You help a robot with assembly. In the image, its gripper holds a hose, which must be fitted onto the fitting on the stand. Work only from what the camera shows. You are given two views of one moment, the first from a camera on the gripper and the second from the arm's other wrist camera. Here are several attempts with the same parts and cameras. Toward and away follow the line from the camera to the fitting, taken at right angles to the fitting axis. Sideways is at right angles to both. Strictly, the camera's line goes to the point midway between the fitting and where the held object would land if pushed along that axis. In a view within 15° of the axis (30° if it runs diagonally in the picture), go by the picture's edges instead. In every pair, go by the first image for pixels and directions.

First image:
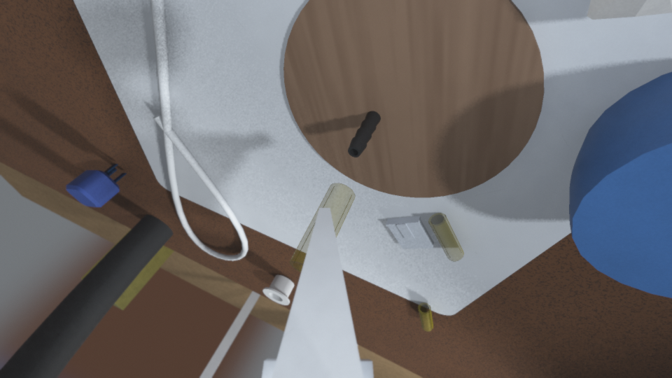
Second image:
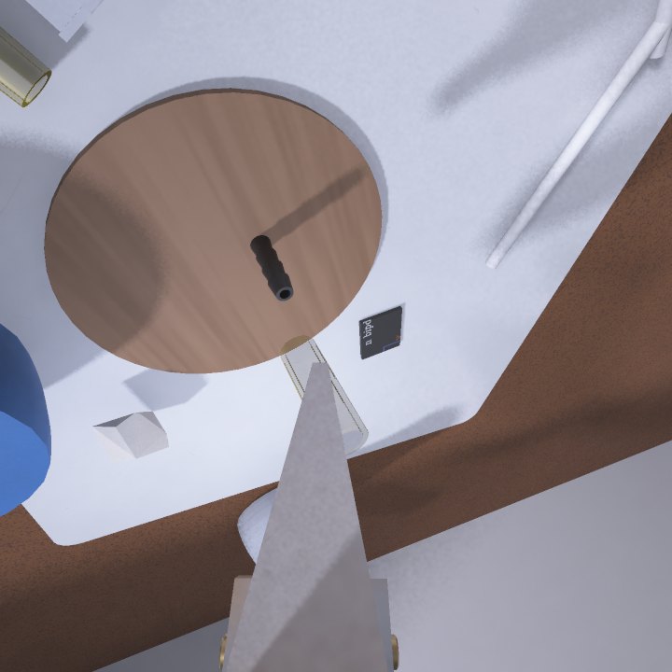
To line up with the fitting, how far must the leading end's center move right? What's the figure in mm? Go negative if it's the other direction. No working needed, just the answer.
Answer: -3.8
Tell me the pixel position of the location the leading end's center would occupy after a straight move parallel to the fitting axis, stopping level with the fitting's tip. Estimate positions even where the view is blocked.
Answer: (362, 154)

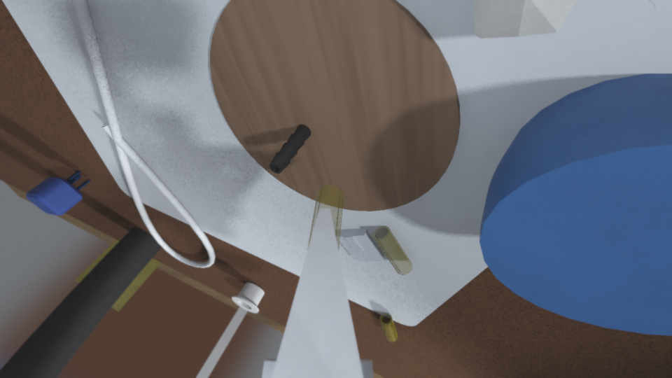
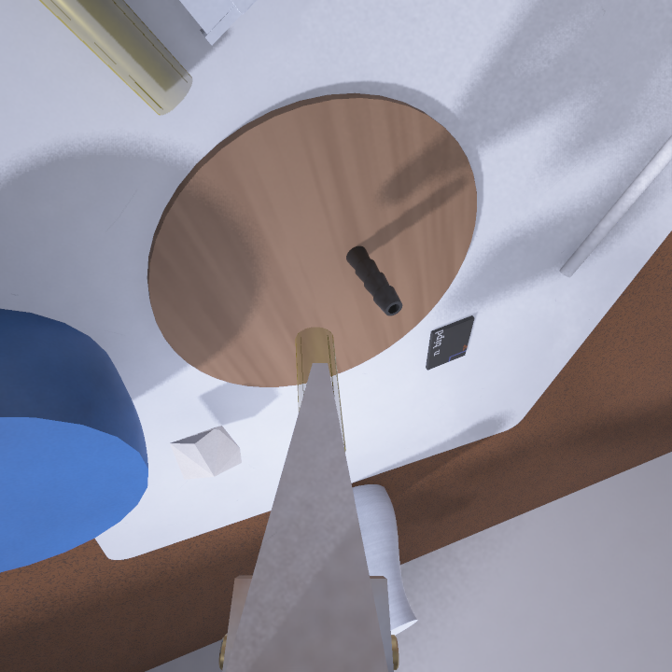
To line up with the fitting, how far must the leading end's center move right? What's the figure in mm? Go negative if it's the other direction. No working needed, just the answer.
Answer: -26.0
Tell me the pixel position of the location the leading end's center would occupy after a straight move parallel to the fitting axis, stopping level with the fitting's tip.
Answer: (333, 188)
